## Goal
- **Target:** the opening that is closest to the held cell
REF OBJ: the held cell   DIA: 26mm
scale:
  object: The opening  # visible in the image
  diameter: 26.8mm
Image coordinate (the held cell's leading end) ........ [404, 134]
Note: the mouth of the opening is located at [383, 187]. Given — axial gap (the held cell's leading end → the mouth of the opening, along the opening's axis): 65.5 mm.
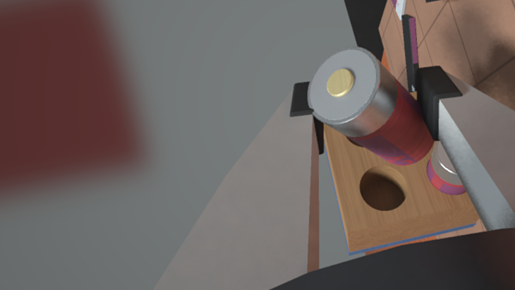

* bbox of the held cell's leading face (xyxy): [375, 105, 436, 165]
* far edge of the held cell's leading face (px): [406, 105]
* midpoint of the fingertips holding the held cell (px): [368, 94]
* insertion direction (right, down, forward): [0.07, 0.56, 0.82]
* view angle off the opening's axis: 21°
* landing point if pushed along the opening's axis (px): [392, 191]
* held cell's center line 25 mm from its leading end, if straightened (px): [412, 100]
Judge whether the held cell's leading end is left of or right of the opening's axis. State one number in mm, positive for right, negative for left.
5.3
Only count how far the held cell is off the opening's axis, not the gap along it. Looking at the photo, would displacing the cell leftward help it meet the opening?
Yes
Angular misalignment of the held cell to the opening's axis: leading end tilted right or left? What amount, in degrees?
right, 26°
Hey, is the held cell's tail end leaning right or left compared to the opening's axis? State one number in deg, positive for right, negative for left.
-26
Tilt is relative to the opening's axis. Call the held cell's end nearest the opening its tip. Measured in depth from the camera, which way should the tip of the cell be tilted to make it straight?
Toward the camera
